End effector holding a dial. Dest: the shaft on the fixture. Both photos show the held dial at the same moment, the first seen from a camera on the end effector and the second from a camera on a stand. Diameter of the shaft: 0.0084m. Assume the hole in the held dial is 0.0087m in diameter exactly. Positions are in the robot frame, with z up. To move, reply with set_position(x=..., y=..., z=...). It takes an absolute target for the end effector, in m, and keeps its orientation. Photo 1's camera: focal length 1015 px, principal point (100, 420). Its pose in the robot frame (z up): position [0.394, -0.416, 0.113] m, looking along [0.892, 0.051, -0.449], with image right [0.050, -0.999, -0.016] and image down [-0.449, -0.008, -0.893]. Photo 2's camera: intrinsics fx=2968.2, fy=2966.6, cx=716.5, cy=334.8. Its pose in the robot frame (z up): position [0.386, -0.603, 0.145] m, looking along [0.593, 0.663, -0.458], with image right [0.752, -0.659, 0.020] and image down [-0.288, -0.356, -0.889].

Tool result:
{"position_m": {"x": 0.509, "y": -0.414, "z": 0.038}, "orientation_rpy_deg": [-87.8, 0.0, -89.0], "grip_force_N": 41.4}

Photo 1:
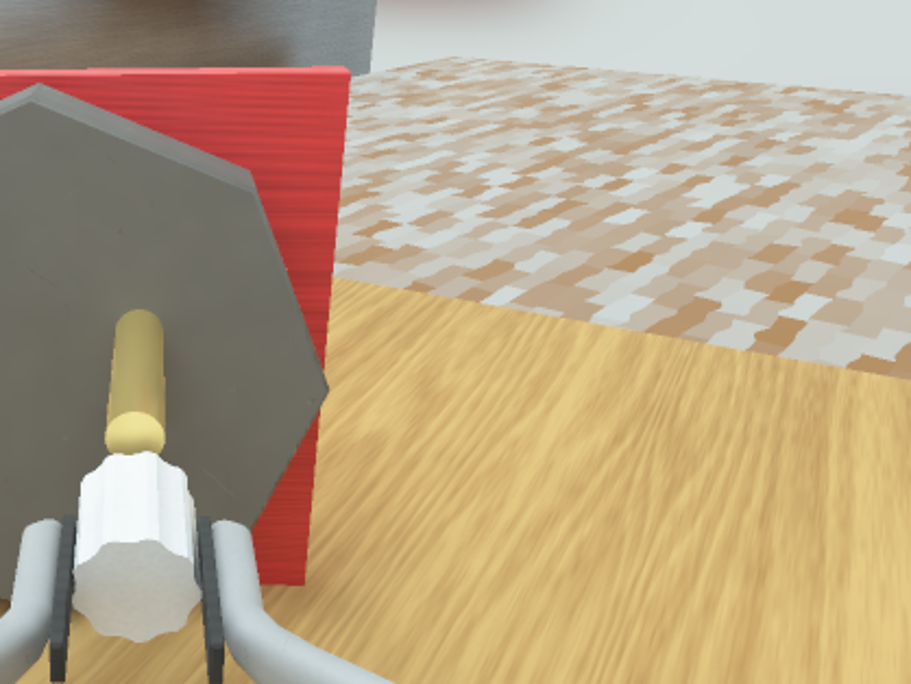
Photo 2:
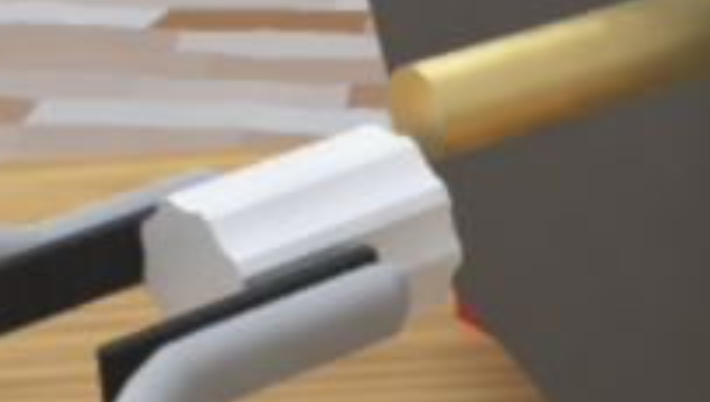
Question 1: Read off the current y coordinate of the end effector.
-0.414 m
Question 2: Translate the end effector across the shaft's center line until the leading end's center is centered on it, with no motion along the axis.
set_position(x=0.509, y=-0.414, z=0.047)
